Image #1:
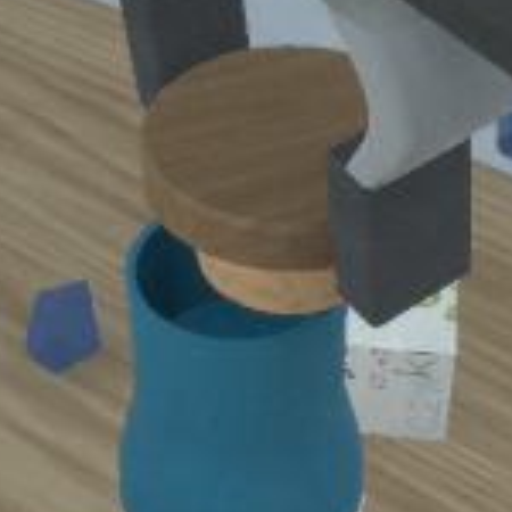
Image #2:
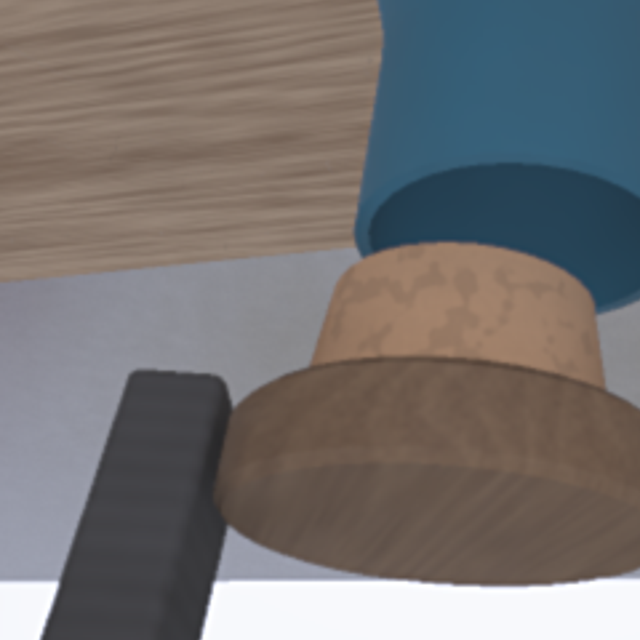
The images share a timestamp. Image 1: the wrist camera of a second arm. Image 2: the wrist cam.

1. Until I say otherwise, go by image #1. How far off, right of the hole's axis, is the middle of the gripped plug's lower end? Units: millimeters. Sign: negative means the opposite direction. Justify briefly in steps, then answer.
Leading end at (289, 248), hole at (237, 266)
Gap along the axis ≈ 4.6 mm
Pushed straight in, it lands at (289, 269)
Its miss has a component of 52.2 px right
Scale that way ≈ 6.24 px/mm
Offset = 52.2 / 6.24 = 8.4 mm
Final answer: 8.4
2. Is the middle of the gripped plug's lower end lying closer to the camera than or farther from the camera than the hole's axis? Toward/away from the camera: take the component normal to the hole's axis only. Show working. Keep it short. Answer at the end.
Image #1: leading end at (289, 248), hole at (237, 266)
Image #2: leading end at (464, 309), hole at (518, 249)
Let g be the gap along the axis, d the offset away from image #1's camera, and s the offset to the right in image #1
s ≈ 8.4 mm
In image #1 it looks 2.6 mm out along the axis: 0.73 g + 0.68 d - 0.02 s = 2.6
In image #2 it looks -5.8 mm across the axis (right is positive): 0.79 d - 0.61 s = -5.8
Solving: g = 4.6 mm, d = -0.9 mm
Final answer: Closer
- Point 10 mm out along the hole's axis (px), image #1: (236, 218)
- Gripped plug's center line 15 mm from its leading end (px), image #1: (290, 174)
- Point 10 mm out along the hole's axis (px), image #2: (514, 333)
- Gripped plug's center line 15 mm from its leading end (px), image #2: (453, 442)
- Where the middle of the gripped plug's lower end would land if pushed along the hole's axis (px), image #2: (466, 273)
